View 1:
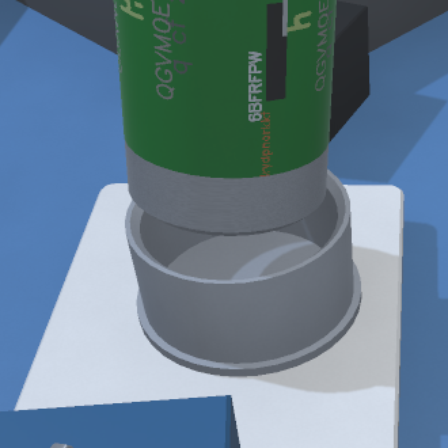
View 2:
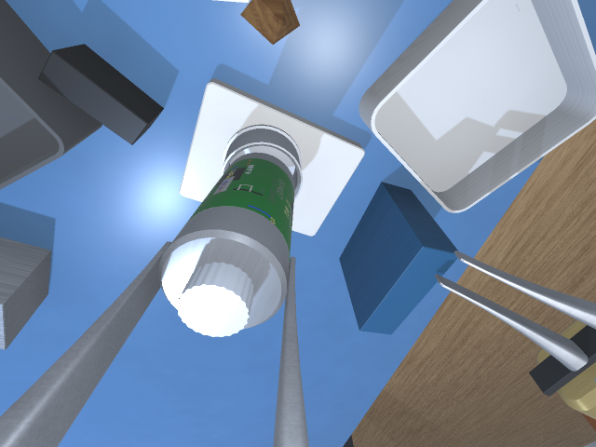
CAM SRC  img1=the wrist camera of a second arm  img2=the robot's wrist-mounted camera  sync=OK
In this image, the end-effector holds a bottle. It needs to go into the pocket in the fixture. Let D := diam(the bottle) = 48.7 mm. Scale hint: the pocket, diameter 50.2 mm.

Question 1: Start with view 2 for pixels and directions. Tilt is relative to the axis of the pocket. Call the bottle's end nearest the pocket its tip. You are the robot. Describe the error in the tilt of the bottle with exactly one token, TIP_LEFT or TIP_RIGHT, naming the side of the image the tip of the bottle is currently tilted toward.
TIP_RIGHT
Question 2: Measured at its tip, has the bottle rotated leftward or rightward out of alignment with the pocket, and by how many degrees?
Rightward, 7°
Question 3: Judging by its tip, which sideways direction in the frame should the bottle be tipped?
Left
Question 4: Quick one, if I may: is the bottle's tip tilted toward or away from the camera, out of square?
Away
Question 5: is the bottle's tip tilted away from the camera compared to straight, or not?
yes
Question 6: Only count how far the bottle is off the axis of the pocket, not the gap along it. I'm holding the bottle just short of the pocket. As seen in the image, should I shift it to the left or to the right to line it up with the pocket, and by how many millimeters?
To the right, 1.6 mm
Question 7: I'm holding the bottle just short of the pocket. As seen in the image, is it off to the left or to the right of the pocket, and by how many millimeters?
To the left, 1.6 mm
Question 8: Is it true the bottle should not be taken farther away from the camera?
Yes
